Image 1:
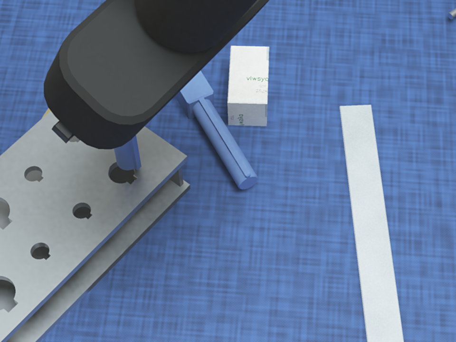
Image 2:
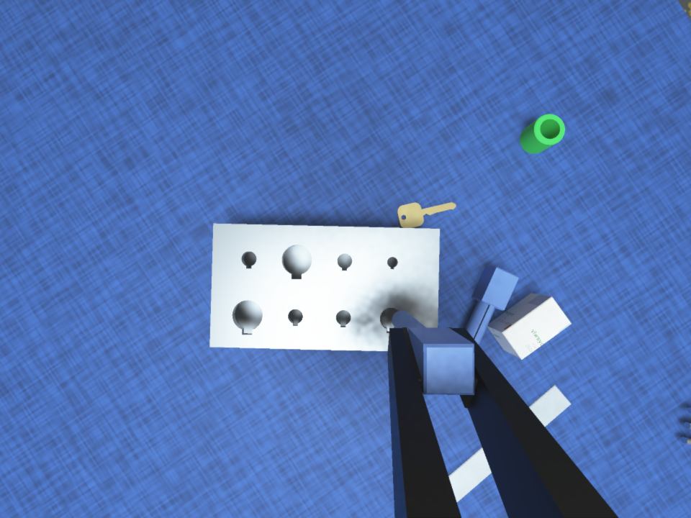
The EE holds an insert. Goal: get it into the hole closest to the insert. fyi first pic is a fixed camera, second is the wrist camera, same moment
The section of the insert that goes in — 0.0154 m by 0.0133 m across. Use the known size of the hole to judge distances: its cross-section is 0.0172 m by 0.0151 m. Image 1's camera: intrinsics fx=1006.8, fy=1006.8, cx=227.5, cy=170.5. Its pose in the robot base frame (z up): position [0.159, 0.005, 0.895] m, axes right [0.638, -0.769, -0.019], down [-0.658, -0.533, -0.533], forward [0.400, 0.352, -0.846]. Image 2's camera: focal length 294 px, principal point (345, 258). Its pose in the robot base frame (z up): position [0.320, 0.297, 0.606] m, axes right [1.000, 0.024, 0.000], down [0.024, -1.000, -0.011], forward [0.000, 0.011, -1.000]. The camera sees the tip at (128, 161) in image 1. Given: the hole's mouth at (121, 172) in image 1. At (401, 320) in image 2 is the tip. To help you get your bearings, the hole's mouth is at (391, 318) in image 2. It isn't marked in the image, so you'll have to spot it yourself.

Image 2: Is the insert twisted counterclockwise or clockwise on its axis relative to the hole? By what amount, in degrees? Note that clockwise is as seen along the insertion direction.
Counterclockwise, 1 degree

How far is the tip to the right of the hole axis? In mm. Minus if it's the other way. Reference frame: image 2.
+6.3

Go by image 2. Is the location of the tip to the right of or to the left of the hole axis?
Right
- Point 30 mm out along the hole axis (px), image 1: (115, 143)
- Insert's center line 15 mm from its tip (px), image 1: (125, 146)
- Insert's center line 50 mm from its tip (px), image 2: (419, 339)
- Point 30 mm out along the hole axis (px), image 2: (399, 328)
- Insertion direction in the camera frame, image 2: [0.00, 0.01, 1.00]
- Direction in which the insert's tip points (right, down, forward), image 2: [0.00, 0.01, 1.00]
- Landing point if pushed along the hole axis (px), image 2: (400, 318)
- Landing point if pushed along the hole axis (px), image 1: (128, 164)

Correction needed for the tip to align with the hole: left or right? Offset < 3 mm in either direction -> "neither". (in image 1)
Left
